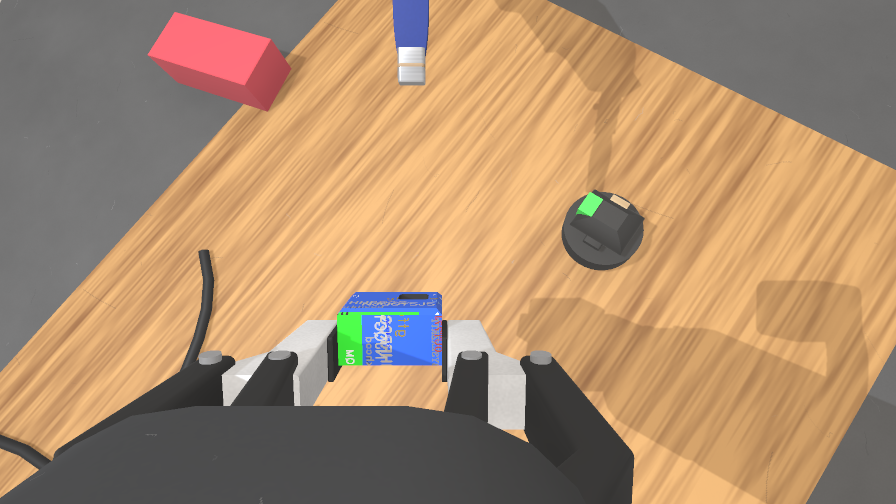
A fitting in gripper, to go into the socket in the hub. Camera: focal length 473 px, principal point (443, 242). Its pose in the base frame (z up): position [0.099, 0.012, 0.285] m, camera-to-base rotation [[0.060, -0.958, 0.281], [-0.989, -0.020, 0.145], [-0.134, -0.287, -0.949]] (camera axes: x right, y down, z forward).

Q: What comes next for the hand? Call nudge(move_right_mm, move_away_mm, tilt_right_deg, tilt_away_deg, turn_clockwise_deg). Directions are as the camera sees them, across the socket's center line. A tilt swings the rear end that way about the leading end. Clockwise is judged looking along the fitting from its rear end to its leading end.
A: nudge(0.0, 0.0, 0, 0, 0)

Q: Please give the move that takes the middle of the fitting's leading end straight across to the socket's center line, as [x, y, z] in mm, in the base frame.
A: [0.0, 0.0, 0.0]

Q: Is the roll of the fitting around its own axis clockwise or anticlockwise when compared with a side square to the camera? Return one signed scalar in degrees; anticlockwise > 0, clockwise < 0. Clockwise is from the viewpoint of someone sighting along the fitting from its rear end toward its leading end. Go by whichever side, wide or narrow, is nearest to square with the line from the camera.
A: -4

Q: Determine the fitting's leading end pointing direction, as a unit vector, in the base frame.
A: [-0.91, 0.00, -0.41]

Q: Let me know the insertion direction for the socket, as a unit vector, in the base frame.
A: [-0.91, 0.00, -0.41]

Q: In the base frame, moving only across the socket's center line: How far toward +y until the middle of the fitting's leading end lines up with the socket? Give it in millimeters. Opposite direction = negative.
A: 0

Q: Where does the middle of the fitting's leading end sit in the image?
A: (411, 83)

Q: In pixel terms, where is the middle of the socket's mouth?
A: (413, 296)

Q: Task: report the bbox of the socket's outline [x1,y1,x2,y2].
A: [398, 293, 428, 299]

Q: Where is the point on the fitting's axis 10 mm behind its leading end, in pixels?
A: (411, 46)

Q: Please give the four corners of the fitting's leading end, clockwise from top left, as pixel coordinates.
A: (397, 81), (424, 81), (425, 85), (399, 85)

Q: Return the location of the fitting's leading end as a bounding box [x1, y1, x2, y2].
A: [397, 81, 425, 85]

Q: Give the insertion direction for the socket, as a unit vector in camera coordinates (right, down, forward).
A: [0.00, 0.99, 0.14]

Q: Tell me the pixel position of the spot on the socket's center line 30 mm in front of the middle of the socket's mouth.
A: (412, 196)

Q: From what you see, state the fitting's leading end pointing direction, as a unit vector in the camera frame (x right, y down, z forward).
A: [0.00, 0.99, 0.14]

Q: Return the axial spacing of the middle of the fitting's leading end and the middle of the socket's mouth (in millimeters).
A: 62

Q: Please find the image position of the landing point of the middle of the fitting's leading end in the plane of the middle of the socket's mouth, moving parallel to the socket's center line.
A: (413, 296)
